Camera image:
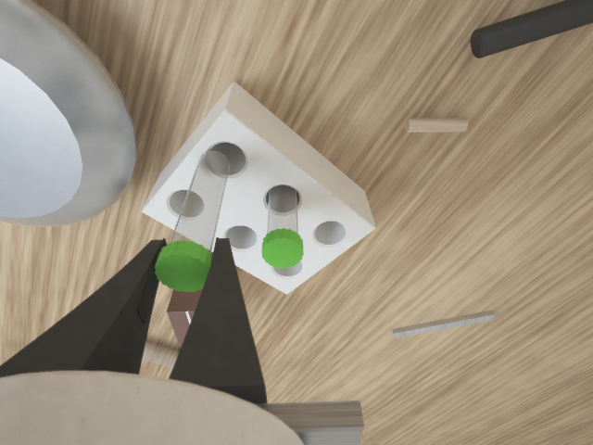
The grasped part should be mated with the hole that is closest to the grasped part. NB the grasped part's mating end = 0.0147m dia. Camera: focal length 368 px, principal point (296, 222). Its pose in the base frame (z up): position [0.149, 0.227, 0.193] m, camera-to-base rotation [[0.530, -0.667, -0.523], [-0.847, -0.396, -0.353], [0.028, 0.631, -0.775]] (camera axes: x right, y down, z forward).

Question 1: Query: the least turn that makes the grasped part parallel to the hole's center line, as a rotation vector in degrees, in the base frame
[0, 0, 0]

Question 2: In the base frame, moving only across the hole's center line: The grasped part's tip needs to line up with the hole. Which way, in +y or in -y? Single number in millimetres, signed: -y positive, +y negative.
4.3

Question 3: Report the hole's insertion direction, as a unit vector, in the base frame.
[0.00, 0.00, -1.00]

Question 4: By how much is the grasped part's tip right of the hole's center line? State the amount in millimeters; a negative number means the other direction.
-5.1

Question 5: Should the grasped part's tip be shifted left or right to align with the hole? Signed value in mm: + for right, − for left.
5.1

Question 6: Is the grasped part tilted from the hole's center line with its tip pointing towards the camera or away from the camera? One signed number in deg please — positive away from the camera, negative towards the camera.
0

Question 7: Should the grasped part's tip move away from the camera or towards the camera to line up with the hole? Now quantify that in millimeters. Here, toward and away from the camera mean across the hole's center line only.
3.1 mm towards

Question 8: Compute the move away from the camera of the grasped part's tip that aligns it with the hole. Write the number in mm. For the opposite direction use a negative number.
-3.1
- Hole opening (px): (226, 160)
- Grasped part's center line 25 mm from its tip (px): (206, 193)
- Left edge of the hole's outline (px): (208, 155)
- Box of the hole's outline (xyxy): [207, 143, 245, 176]
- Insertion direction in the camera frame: [-0.03, -0.63, 0.78]
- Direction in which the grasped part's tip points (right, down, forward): [-0.03, -0.64, 0.77]
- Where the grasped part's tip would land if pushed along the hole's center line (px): (214, 162)
